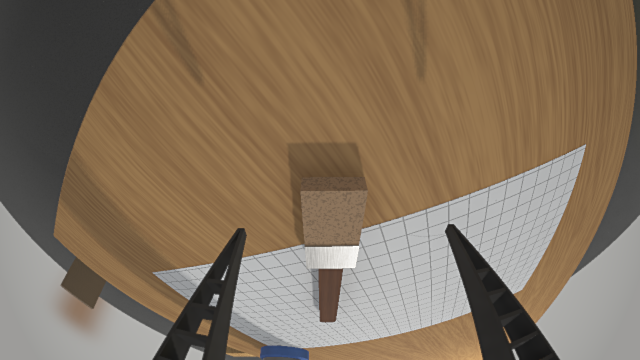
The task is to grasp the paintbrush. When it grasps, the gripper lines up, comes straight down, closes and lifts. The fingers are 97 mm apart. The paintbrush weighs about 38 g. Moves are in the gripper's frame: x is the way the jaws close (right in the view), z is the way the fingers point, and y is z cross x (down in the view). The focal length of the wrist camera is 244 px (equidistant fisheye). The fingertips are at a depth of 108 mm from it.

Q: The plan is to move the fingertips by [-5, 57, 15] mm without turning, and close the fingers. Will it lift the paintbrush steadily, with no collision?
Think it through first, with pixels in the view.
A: Open fingertips: [261, 269] and [402, 266]
Their height above the table: 21 mm
Way in: clear.
Between the pads: nothing. They close 8 mm short of it.
Answer: No

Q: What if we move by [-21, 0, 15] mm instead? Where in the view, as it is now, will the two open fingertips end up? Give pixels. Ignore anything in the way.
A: [215, 208] and [401, 208]

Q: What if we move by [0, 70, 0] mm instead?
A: [269, 297] and [409, 293]

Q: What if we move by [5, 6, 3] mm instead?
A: [259, 235] and [449, 230]

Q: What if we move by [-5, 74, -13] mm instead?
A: [261, 317] and [405, 313]

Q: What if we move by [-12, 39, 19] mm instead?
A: [247, 249] and [399, 248]

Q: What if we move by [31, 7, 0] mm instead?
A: [312, 242] and [486, 232]

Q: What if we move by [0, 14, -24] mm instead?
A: [242, 292] and [451, 283]
